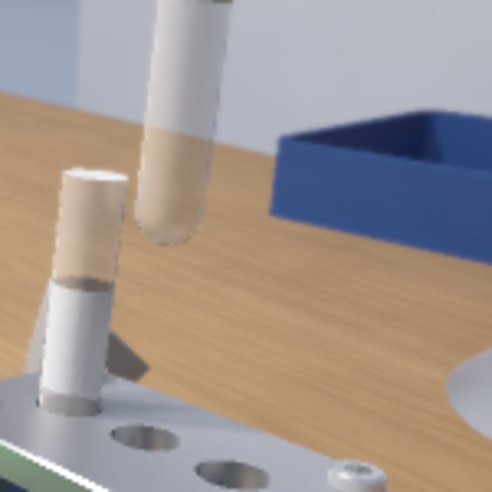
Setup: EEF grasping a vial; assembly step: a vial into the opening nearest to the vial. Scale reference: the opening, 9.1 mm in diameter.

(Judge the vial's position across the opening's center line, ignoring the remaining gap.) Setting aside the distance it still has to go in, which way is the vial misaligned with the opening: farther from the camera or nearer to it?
Farther

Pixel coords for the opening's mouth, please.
[146, 437]

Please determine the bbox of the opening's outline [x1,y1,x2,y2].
[110, 425, 182, 451]

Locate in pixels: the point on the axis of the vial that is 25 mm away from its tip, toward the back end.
[192, 26]

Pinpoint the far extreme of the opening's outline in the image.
[147, 426]

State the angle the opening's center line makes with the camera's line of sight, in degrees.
70 degrees

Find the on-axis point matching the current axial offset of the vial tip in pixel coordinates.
[172, 251]

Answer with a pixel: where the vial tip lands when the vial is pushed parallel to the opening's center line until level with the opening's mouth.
[140, 425]

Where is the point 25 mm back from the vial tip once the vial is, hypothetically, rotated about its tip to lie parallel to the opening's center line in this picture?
[196, 26]
